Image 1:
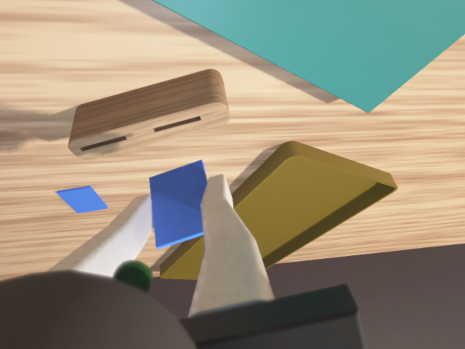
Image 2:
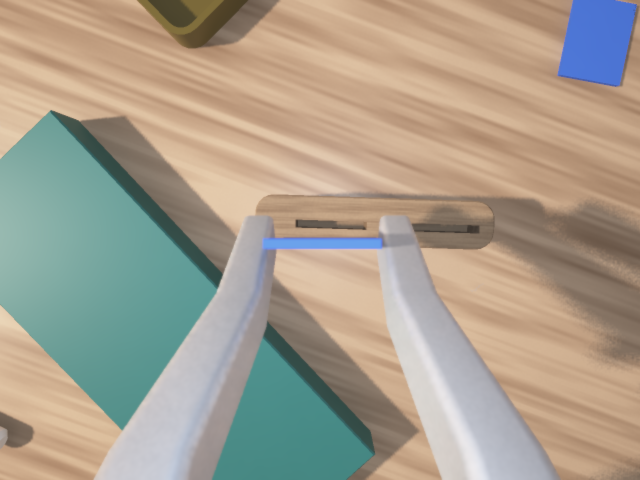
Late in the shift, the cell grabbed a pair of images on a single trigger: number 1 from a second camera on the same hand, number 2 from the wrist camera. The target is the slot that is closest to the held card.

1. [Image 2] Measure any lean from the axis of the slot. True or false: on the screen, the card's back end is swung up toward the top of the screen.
True
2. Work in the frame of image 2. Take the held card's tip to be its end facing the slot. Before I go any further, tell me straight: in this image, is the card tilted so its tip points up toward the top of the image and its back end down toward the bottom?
No
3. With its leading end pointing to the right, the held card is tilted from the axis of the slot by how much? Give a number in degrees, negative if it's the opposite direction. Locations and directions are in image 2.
5
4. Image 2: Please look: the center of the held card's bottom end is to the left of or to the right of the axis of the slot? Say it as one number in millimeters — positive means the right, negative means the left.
-0.2
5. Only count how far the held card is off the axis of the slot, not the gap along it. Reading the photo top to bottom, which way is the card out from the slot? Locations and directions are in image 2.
Toward the bottom
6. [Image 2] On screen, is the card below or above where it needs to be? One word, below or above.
below
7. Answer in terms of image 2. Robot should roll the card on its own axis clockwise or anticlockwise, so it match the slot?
clockwise
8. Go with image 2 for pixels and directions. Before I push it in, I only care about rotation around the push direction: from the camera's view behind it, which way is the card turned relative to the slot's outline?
Counterclockwise
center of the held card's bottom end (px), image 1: (176, 169)
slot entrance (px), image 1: (176, 124)
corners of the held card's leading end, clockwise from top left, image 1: (148, 177), (201, 159), (203, 161), (151, 179)
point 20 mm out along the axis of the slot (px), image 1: (178, 155)
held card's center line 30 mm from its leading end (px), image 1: (186, 234)
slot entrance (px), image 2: (331, 224)
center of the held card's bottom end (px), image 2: (332, 241)
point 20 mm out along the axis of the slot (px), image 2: (332, 226)
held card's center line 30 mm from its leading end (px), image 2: (322, 243)
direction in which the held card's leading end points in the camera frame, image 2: [0.08, 0.00, 1.00]
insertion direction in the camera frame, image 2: [0.00, -0.05, 1.00]
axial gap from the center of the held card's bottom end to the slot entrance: 30.4 mm
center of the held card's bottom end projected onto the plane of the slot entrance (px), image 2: (330, 235)
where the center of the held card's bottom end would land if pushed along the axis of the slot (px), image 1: (173, 119)
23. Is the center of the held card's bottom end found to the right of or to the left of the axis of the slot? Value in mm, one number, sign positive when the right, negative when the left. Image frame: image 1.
-1.2
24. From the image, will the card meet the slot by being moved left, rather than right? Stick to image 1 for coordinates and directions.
No
